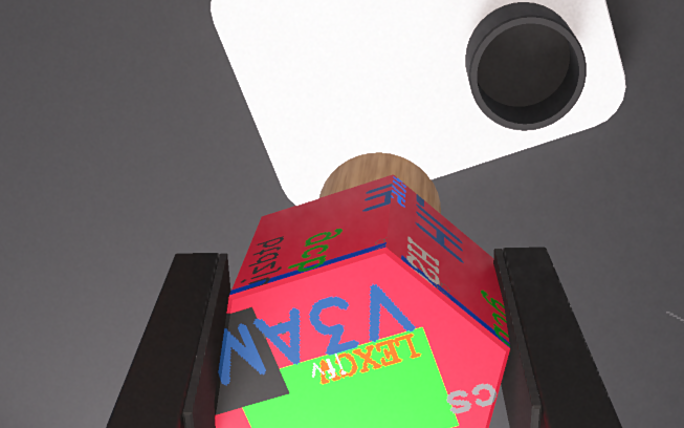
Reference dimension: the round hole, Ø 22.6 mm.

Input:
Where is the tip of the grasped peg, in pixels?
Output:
(379, 211)
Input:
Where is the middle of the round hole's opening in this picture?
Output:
(527, 74)
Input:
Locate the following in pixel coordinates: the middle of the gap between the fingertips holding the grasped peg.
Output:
(361, 292)
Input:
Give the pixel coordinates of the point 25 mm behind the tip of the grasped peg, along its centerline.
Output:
(371, 267)
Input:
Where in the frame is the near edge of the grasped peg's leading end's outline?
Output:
(365, 153)
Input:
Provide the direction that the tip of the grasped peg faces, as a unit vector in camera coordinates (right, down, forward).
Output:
[0.04, -0.41, 0.91]
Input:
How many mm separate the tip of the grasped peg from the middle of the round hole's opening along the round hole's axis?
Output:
55.4 mm
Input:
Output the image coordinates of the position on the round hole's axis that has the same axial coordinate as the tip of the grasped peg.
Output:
(564, 156)
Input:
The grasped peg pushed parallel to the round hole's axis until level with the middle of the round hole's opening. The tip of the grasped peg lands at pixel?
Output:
(381, 120)
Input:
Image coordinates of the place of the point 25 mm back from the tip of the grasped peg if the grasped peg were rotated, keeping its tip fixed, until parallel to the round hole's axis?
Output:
(377, 270)
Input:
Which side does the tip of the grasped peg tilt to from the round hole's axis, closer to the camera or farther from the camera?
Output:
farther
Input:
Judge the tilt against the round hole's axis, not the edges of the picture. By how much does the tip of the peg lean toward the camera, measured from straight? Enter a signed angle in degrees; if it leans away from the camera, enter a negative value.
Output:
-2°
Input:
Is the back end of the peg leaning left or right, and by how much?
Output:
Left, 2°
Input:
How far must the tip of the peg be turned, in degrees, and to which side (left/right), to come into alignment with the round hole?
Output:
2 degrees, left
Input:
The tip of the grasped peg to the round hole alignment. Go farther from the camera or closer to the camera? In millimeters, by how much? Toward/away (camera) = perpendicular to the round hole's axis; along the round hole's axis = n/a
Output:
3.5 mm closer
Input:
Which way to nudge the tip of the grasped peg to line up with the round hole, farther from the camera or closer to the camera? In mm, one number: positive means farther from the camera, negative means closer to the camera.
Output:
-3.5
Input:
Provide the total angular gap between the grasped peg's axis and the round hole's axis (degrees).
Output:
2
